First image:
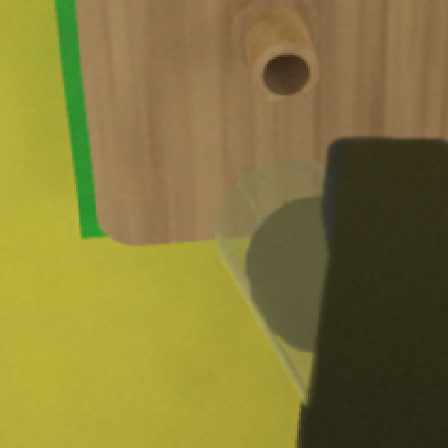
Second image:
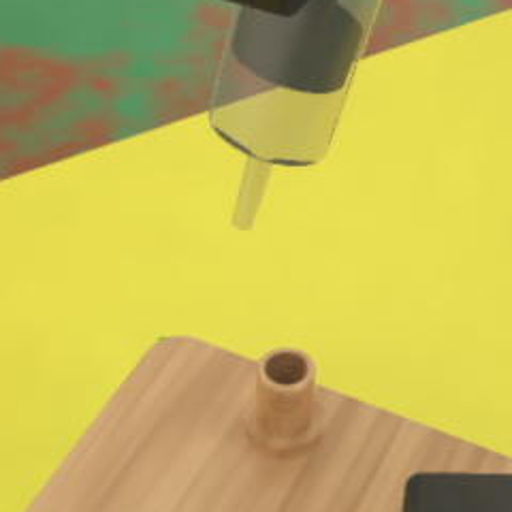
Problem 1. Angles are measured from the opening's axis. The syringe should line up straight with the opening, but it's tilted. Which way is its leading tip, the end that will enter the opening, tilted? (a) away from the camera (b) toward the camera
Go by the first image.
a
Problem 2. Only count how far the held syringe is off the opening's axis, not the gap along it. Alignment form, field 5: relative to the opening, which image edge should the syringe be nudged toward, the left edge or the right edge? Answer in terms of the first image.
Right edge
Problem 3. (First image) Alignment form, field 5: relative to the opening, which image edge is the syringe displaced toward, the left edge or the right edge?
Left edge
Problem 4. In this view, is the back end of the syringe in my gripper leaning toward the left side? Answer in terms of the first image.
No
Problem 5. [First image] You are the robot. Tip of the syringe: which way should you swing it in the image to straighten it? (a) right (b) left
a
